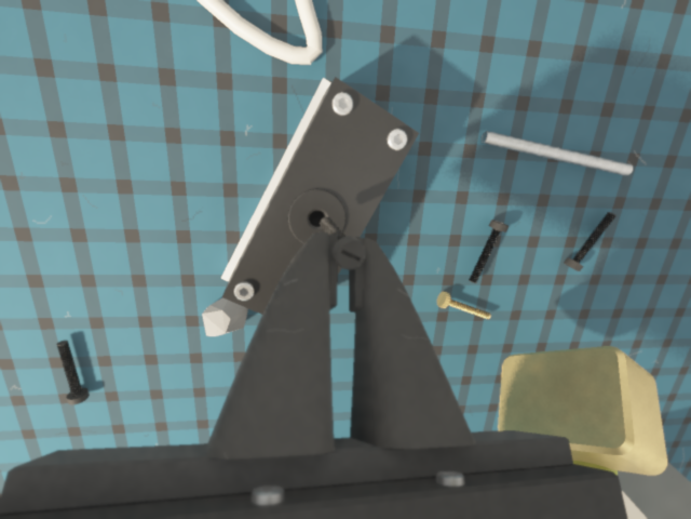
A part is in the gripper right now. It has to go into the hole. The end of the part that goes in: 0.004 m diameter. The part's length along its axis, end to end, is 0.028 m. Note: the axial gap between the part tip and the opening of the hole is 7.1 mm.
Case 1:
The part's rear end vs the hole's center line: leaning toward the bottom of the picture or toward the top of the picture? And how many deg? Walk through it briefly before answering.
Tip at (326, 222)
20 mm back along its center line: (342, 244)
If it were straight, that would be at (335, 237)
The difference has a component of 7.4 px toward the bottom of the picture
At about 3.84 px/mm, that's 7.4 / 3.84 = 1.9 mm
Its rear end leans asin(1.9 / 20) = 5° that way, so its tip points toward the top of the picture
Final answer: down, 5°

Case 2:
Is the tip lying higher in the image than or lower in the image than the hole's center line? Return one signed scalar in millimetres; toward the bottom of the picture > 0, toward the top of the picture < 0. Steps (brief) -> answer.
Tip at (326, 222), hole at (317, 219)
Gap along the axis ≈ 7.1 mm
Pushed straight in, it lands at (323, 218)
Its miss has a component of 0.0 px toward the top of the picture
Scale that way ≈ 3.07 px/mm
Offset = 0.0 / 3.07 = 0.0 mm
Final answer: 0.0

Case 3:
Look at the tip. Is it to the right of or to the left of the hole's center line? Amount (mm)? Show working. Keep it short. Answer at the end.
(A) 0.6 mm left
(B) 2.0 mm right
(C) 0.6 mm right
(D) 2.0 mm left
Tip at (326, 222), hole at (317, 219)
Gap along the axis ≈ 7.1 mm
Pushed straight in, it lands at (323, 218)
Its miss has a component of 6.1 px to the right
Scale that way ≈ 3.08 px/mm
Offset = 6.1 / 3.08 = 2.0 mm
Final answer: B

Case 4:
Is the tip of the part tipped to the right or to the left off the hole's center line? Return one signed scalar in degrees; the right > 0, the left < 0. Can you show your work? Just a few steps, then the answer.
Tip at (326, 222)
20 mm back along its center line: (342, 244)
If it were straight, that would be at (335, 237)
The difference has a component of 6.9 px to the right
At about 3.9 px/mm, that's 6.9 / 3.9 = 1.8 mm
Its rear end leans asin(1.8 / 20) = 5° that way, so its tip points to the left
Final answer: -5
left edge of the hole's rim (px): (309, 219)
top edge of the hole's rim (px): (317, 210)
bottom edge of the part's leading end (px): (326, 228)
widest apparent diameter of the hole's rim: 17 px
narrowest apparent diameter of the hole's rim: 17 px
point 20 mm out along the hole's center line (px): (324, 231)
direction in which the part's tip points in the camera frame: [-0.26, -0.37, 0.90]
